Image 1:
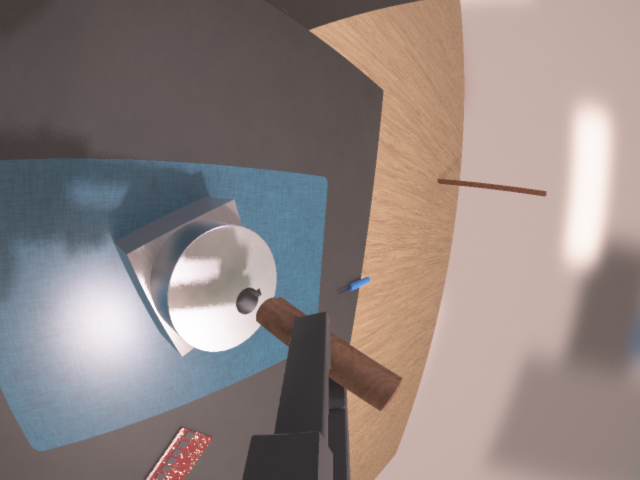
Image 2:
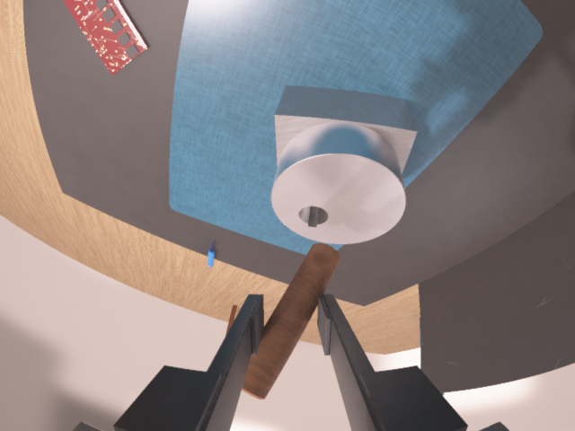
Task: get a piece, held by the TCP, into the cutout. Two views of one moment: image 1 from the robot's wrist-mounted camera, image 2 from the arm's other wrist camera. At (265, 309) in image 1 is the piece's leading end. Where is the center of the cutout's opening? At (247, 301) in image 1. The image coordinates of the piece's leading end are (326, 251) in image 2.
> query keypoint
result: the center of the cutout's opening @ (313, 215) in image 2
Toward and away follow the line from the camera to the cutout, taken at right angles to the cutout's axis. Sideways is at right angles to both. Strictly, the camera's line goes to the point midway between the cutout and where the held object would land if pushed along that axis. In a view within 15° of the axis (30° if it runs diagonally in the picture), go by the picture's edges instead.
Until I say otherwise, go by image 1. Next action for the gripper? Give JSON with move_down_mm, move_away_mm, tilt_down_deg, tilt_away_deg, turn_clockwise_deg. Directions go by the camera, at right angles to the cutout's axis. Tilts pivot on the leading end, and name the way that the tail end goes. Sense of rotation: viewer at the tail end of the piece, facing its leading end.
{"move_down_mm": 0.5, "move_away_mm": 12.3, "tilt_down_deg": -11, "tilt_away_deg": -17, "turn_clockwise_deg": 0}
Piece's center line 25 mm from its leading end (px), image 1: (296, 332)
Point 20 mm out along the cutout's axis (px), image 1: (265, 310)
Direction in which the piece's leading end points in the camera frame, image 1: [-0.79, -0.45, 0.41]
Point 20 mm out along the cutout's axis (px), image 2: (310, 240)
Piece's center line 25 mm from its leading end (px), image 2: (308, 286)
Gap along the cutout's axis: 31.5 mm
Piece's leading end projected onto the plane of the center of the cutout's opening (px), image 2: (329, 211)
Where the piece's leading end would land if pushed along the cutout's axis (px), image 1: (236, 294)
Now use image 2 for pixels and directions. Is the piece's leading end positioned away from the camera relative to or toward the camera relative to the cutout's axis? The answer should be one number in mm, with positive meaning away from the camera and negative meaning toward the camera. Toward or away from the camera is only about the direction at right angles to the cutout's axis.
-6.3
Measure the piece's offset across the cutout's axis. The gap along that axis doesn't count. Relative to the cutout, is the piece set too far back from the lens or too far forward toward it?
Too far forward toward the lens, 6.3 mm.
